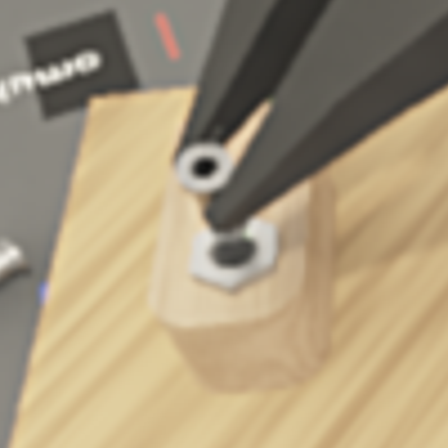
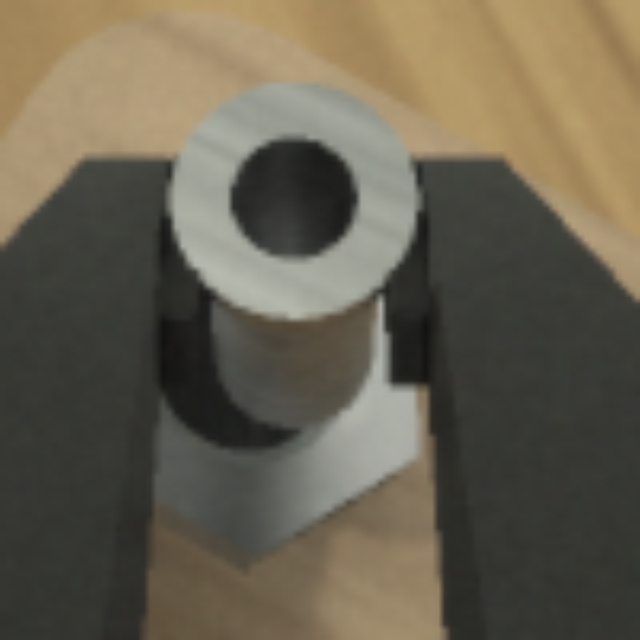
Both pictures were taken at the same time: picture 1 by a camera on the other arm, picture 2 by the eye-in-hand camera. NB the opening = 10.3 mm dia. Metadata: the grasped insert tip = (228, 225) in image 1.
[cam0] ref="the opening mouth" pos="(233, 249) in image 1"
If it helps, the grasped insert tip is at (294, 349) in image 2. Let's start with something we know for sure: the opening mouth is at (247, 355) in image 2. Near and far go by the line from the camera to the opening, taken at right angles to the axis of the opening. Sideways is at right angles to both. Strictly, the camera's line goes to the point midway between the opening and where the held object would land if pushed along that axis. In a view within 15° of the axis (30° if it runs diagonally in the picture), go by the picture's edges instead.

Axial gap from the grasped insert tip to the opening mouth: 6 mm
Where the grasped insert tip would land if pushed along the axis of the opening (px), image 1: (236, 242)
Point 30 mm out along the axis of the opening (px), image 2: (367, 171)
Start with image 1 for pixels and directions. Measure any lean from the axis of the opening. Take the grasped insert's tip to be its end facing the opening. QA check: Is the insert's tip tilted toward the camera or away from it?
The tip is tilted 11.7° away from the camera.
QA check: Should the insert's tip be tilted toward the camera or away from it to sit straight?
The tip should be tilted 11.7° toward the camera.
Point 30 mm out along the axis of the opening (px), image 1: (191, 157)
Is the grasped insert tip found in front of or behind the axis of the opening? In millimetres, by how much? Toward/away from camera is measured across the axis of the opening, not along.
Behind, 2 mm
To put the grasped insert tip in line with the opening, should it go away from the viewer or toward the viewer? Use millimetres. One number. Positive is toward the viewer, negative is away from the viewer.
2
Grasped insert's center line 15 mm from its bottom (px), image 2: (294, 258)
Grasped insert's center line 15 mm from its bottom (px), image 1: (213, 190)
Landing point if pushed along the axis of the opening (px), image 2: (272, 380)
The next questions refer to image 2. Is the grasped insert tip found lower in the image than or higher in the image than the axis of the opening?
Lower
